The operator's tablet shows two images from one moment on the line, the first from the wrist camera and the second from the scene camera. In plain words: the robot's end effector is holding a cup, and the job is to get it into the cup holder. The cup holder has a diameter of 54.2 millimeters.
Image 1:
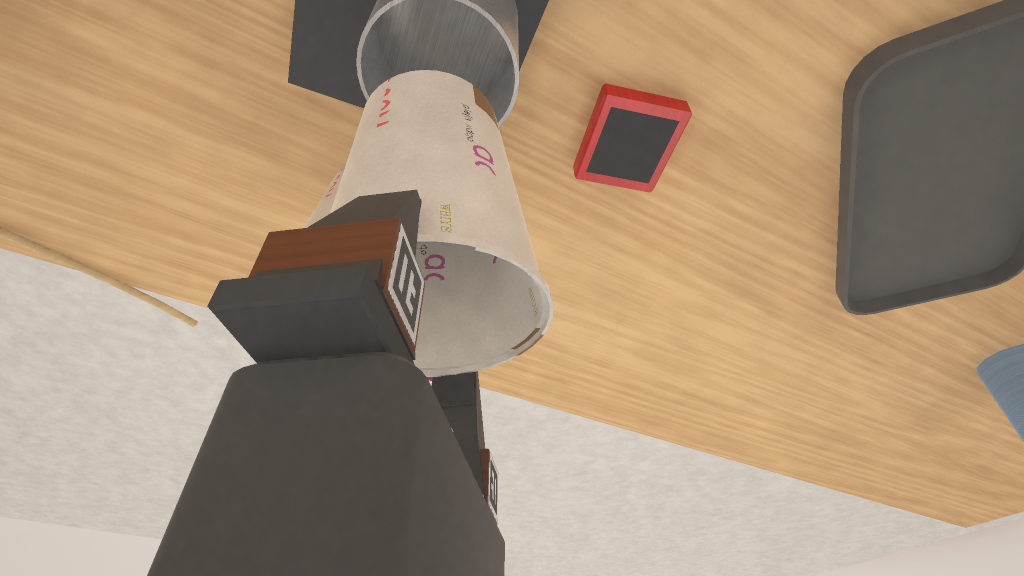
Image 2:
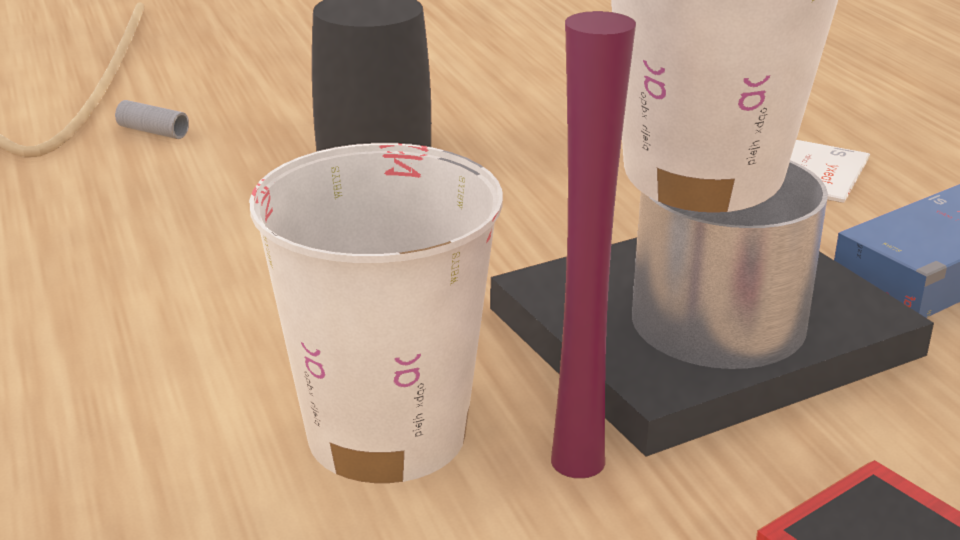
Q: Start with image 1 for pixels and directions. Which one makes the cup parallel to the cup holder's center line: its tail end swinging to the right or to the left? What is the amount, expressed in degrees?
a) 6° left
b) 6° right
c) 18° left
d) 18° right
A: a
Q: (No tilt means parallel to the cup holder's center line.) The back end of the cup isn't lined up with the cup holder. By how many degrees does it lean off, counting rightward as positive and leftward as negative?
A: +6°
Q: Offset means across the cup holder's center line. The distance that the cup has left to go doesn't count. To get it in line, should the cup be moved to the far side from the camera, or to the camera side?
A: To the camera side, 14.4 mm.
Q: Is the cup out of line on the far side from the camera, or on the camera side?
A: On the far side from the camera, 14.4 mm.
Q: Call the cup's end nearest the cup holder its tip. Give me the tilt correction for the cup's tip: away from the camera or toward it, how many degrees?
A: Away from the camera, 6°
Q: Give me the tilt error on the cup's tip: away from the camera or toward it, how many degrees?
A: Toward the camera, 6°
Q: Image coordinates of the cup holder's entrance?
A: (438, 78)
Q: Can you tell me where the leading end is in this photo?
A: (430, 130)
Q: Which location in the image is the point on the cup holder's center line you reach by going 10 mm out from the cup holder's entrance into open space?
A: (436, 92)
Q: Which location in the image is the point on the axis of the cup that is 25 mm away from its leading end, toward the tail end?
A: (430, 178)
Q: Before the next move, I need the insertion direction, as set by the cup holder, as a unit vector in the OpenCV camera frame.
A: [0.00, -0.74, 0.67]
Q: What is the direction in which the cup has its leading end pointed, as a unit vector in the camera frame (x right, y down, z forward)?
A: [-0.08, -0.82, 0.57]
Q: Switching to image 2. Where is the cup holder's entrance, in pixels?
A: (733, 185)
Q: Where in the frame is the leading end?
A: (703, 165)
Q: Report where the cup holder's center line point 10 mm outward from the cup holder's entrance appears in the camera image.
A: (736, 155)
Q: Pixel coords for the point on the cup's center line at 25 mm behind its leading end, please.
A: (711, 93)
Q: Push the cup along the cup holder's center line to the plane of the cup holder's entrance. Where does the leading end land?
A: (700, 197)
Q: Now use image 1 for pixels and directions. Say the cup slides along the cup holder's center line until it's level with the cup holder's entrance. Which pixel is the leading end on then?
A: (433, 114)
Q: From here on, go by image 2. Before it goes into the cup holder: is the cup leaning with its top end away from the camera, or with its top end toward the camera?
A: toward
